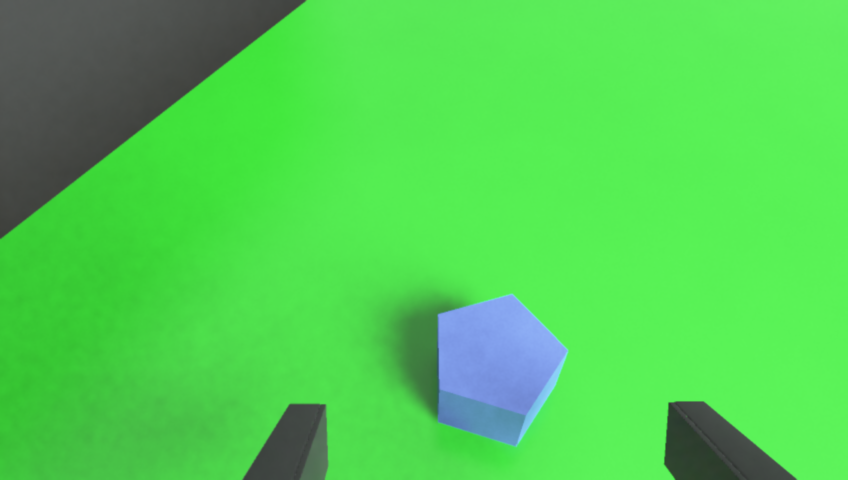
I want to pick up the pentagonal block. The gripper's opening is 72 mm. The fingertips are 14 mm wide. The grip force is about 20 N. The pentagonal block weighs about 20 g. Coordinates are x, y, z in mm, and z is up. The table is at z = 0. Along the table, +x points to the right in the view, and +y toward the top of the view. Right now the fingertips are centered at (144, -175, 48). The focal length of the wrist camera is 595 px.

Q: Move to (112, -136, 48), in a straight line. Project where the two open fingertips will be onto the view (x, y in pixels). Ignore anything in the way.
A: (218, 285) and (501, 284)

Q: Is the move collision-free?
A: Yes.

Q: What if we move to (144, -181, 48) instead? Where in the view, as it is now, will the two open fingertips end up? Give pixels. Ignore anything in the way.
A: (324, 464) and (673, 462)

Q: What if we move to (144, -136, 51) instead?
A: (342, 277) and (629, 276)

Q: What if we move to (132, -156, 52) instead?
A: (281, 347) and (596, 346)

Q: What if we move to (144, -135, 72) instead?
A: (332, 221) and (652, 220)

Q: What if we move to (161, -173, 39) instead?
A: (407, 442) and (723, 440)
